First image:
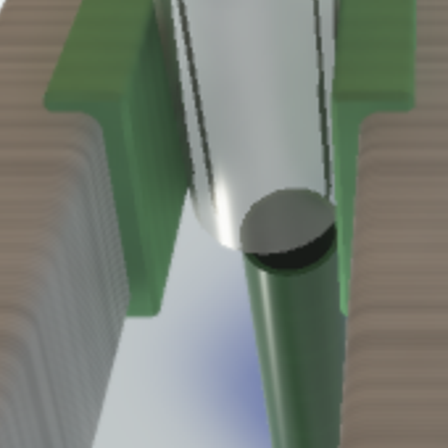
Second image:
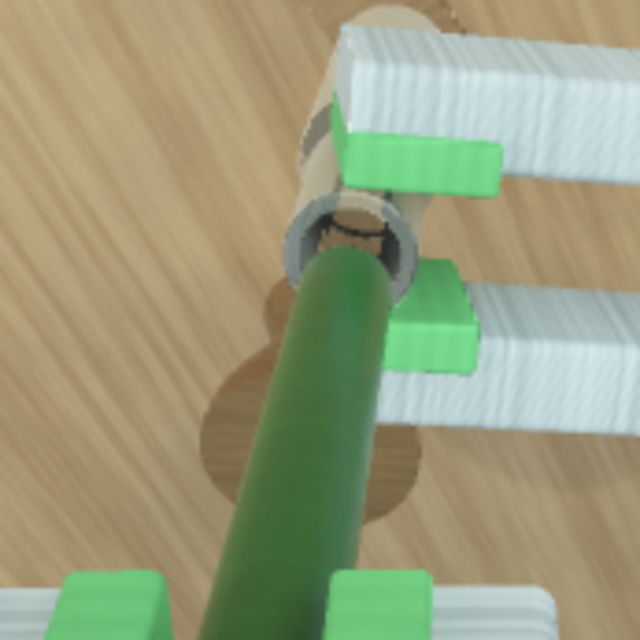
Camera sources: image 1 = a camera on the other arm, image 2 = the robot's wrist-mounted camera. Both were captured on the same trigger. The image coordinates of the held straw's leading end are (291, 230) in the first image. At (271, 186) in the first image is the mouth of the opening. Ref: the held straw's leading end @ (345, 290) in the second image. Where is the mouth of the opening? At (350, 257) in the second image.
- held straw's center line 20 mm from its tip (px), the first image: (303, 342)
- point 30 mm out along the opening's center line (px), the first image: (292, 357)
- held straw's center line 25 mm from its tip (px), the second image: (327, 379)
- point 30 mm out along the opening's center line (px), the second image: (329, 358)
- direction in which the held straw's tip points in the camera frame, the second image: [0.01, -0.39, 0.92]
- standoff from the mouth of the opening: 6.8 mm
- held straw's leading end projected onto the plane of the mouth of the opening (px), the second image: (349, 270)
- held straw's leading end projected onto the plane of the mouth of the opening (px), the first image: (286, 187)

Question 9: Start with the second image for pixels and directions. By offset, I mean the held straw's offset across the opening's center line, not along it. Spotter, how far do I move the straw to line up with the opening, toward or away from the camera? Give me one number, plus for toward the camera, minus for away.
+1.4 mm

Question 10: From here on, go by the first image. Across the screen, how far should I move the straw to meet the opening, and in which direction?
1.4 mm to the left

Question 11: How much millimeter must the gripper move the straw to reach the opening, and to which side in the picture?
1.4 mm to the left
